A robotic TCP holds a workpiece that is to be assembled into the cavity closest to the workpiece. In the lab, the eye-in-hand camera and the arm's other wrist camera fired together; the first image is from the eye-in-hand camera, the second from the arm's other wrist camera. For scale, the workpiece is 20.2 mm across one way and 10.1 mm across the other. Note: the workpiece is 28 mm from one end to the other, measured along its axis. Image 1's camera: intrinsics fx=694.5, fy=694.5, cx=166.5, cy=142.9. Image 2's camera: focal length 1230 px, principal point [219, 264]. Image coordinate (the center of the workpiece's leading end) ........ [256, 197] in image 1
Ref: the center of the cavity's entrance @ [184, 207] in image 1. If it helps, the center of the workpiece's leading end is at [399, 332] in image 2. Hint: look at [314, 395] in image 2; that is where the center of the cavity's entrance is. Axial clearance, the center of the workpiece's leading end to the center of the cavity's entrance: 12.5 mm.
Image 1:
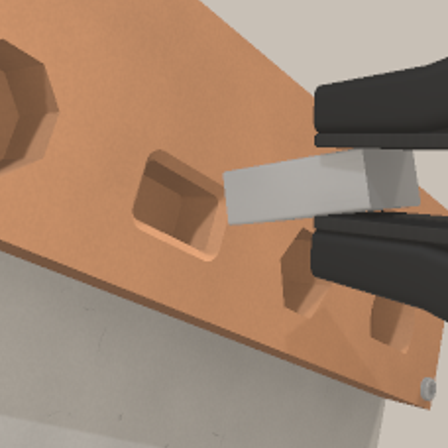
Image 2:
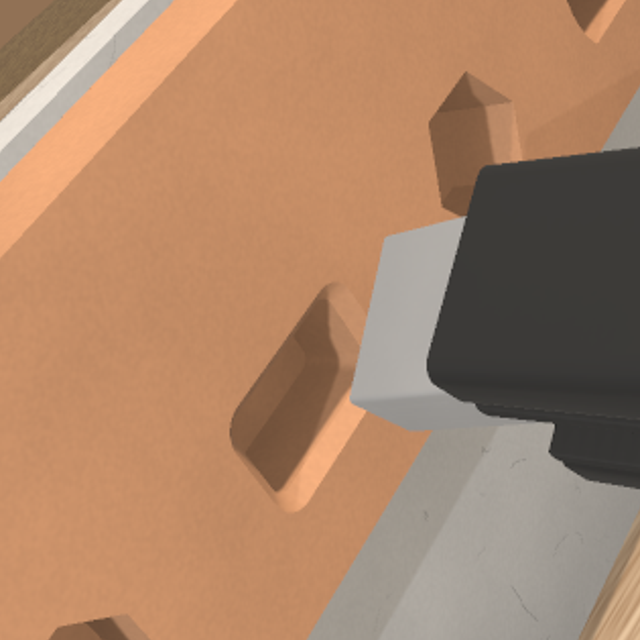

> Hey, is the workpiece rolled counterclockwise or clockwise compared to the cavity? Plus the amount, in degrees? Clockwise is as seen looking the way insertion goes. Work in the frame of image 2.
counterclockwise, 23°
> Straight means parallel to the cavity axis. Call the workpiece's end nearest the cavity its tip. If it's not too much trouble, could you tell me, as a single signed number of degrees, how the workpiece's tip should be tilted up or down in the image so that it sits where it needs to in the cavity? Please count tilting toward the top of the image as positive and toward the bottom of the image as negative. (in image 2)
+7°
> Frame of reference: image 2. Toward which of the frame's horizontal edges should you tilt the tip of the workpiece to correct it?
Toward the top edge
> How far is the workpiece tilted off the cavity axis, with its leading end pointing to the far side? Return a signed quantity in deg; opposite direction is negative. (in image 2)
6
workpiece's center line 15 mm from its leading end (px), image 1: [324, 187]
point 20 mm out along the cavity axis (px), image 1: [263, 211]
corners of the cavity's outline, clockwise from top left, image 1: [155, 156], [226, 198], [211, 254], [137, 216]
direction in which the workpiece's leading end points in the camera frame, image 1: [-0.74, 0.17, 0.65]
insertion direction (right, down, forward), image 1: [-0.69, 0.03, 0.72]
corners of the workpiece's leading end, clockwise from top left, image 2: [385, 233], [446, 269], [414, 433], [348, 402]
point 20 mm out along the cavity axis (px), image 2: [448, 405]
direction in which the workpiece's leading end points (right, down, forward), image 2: [-0.57, 0.15, 0.80]
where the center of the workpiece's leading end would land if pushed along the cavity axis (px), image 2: [319, 331]
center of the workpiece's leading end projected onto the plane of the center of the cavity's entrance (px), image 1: [209, 195]
